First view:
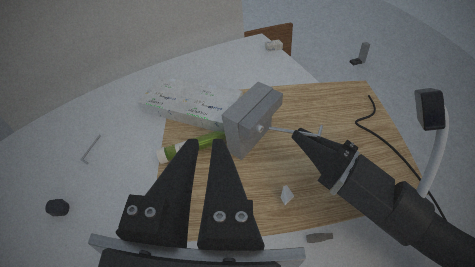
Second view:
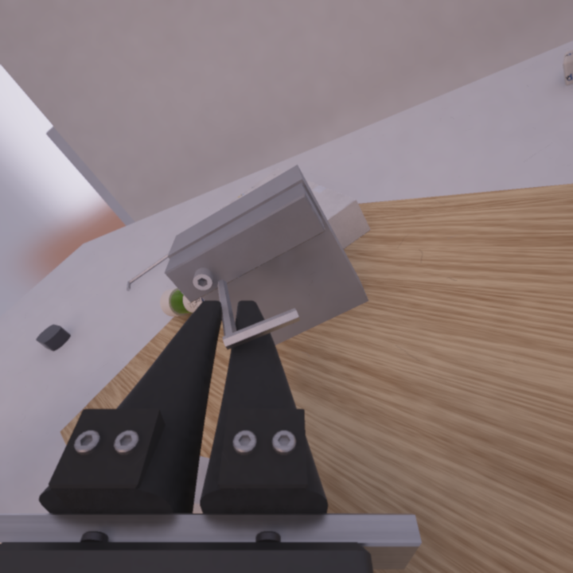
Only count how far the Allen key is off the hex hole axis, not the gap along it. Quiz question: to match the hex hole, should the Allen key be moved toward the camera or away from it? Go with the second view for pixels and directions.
Away from it
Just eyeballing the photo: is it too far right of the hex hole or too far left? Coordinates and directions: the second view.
It's too far right.
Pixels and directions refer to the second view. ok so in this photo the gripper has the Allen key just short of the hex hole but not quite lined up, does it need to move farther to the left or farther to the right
farther to the left
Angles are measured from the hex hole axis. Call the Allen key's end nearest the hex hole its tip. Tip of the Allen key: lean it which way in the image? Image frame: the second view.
Right
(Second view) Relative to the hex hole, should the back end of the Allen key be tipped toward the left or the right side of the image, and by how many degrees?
Toward the left side, 4.1 degrees
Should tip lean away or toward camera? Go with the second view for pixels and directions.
toward
